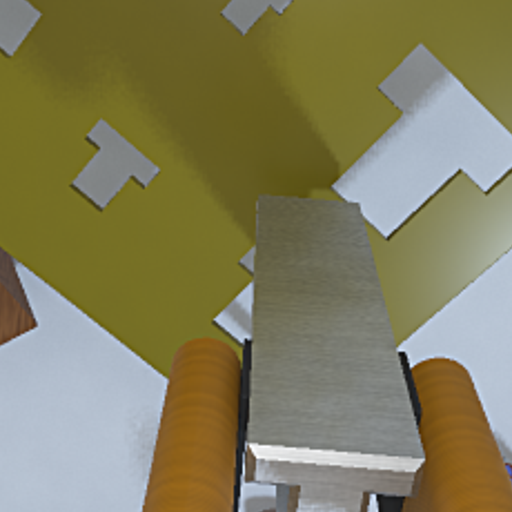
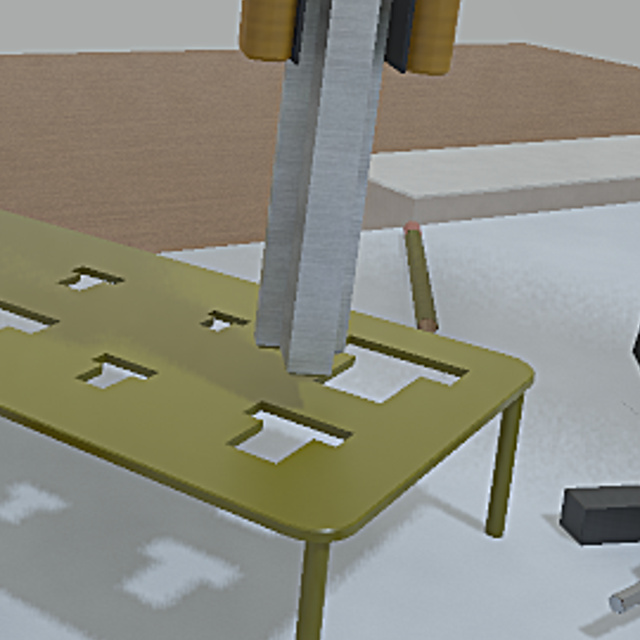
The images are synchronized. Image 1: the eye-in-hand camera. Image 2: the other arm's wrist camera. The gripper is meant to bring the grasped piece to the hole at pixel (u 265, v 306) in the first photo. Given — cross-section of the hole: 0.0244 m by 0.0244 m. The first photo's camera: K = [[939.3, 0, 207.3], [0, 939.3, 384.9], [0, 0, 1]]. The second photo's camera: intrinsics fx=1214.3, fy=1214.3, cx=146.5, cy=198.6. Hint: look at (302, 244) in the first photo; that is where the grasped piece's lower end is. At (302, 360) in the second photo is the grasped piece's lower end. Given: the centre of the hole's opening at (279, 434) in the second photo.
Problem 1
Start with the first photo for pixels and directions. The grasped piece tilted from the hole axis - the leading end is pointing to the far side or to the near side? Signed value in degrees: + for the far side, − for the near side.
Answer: 1
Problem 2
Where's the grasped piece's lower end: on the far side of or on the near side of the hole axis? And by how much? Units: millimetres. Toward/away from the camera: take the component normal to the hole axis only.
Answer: near side, 19.8 mm
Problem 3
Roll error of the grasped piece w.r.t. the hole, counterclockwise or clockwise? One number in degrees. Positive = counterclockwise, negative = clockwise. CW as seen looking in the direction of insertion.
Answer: 37
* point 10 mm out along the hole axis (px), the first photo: (263, 324)
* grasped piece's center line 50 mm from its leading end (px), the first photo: (311, 346)
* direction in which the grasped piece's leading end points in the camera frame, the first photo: [0.06, -0.48, 0.87]
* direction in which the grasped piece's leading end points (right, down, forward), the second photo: [-0.08, 0.97, 0.25]
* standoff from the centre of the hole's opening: 9.4 mm
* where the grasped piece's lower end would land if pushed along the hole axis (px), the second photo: (298, 397)
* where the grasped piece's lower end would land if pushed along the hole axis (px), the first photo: (303, 229)
